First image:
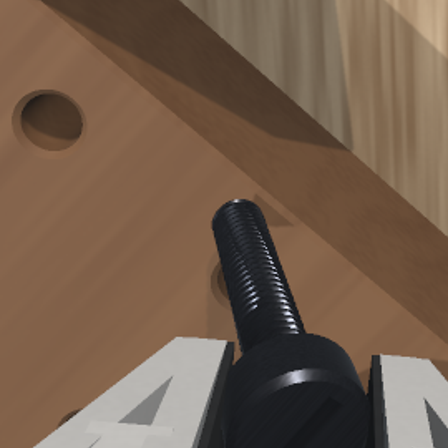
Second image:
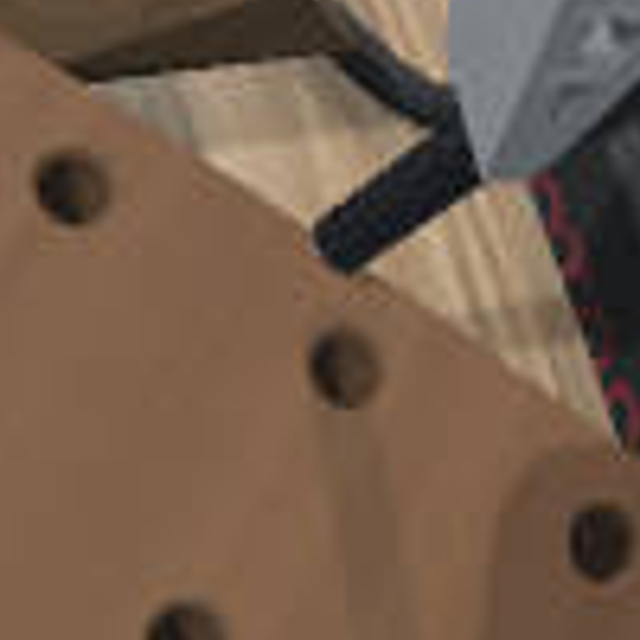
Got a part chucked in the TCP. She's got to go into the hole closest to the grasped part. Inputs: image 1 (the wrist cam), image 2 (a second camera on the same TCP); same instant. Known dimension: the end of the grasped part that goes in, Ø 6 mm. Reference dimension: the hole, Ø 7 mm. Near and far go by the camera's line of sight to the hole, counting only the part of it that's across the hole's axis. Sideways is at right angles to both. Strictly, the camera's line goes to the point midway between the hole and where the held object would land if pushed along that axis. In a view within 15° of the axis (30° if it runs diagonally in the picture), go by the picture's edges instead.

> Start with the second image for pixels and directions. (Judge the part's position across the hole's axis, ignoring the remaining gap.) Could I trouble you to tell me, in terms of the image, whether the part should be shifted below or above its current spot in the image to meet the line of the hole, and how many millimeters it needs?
Below, 8 mm

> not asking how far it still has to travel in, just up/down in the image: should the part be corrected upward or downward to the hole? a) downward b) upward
a

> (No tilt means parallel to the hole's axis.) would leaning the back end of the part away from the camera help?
no

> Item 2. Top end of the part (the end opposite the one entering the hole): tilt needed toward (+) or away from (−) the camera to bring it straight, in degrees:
12°
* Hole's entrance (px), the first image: (245, 283)
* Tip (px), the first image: (237, 221)
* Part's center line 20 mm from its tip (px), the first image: (266, 318)
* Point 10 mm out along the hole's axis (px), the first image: (233, 329)
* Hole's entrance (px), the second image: (350, 368)
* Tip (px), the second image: (337, 244)
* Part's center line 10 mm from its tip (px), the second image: (406, 196)
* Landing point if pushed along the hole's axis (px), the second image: (321, 263)
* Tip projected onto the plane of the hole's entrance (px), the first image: (242, 206)

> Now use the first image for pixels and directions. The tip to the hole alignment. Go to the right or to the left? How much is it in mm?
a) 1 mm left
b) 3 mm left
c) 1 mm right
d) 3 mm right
d

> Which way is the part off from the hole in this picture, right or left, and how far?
Left, 3 mm
